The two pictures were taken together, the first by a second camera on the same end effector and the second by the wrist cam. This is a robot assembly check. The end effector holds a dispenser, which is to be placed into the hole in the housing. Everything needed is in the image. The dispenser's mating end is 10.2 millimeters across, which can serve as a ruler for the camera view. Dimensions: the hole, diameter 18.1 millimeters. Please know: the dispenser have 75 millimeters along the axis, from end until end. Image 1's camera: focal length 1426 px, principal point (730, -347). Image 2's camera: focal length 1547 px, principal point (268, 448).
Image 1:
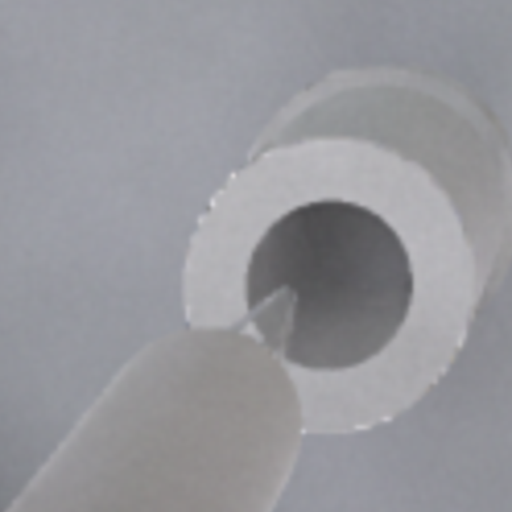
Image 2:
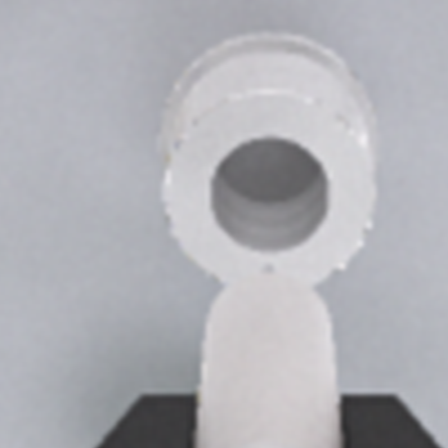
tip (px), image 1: (286, 297)
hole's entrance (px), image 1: (329, 285)
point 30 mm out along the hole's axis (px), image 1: (241, 415)
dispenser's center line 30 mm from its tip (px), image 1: (175, 469)
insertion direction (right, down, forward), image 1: [-0.03, 0.06, 1.00]
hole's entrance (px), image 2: (269, 196)
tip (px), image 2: (268, 271)
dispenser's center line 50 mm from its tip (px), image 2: (268, 416)
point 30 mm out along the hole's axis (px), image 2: (271, 270)
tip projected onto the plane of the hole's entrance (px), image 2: (268, 229)
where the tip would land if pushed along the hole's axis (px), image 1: (331, 236)
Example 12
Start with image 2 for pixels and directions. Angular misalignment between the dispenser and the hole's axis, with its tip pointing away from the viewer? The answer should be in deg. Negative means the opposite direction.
3
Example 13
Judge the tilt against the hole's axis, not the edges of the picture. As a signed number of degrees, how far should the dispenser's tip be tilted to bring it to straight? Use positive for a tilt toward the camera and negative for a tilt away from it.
+3°
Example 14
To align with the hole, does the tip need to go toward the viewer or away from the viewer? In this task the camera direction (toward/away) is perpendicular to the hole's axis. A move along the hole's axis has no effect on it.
toward
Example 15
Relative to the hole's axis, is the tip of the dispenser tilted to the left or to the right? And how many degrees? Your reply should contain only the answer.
0 degrees
